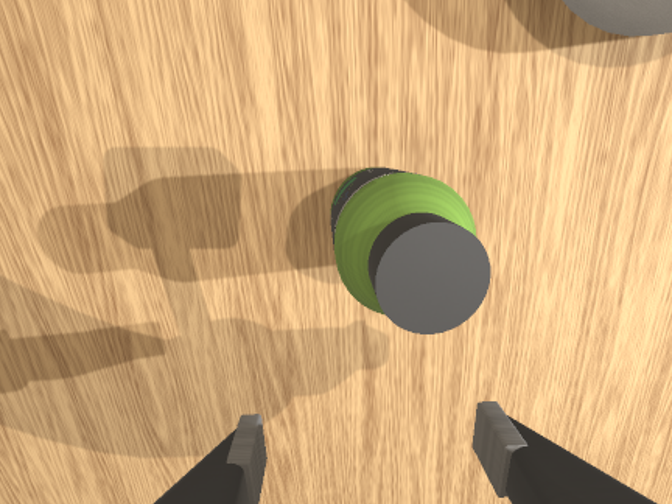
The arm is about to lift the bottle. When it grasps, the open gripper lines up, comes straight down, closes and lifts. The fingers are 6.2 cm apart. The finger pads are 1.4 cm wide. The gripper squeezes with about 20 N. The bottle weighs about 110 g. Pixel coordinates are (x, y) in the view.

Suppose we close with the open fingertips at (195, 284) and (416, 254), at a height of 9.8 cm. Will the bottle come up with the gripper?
No.
